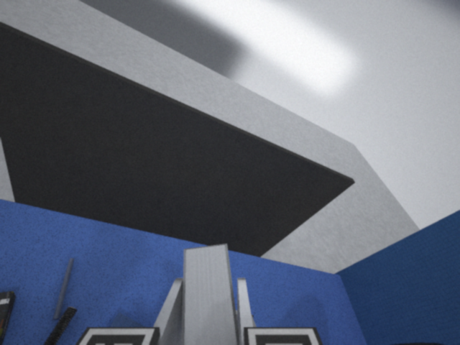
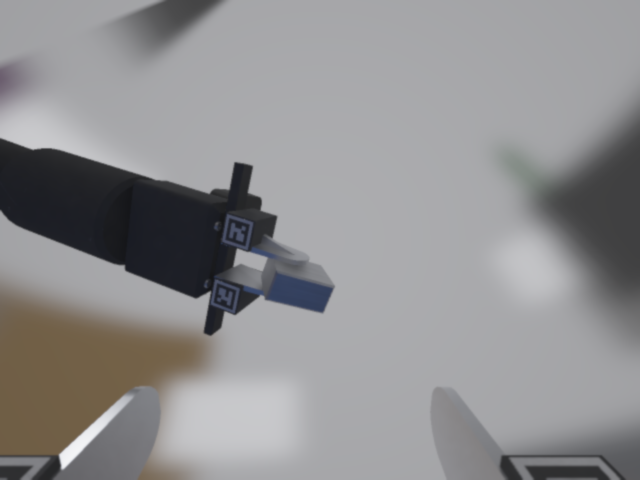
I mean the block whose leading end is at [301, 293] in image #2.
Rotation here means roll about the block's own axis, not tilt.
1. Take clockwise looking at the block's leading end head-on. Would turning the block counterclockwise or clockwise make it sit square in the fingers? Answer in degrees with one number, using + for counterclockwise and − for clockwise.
7
